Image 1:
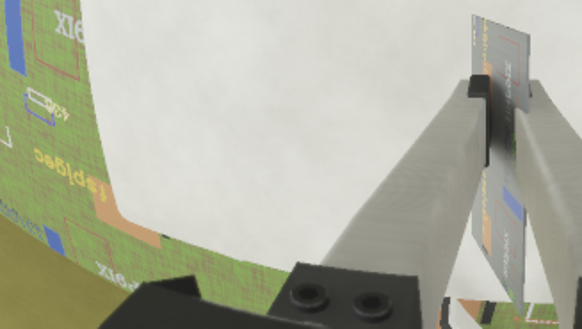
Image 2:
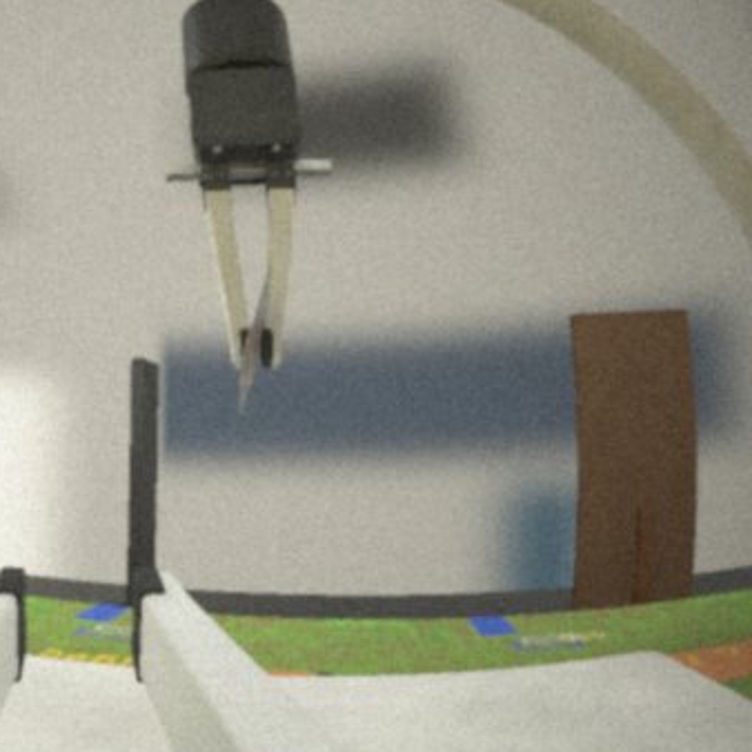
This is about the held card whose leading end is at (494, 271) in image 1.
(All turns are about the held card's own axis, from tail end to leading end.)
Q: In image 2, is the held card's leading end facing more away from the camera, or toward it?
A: toward
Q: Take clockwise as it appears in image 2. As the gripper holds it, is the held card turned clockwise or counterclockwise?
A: clockwise
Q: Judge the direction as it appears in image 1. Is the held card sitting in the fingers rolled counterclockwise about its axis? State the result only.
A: yes
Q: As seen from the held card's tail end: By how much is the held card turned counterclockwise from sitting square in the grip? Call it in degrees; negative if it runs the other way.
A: 18
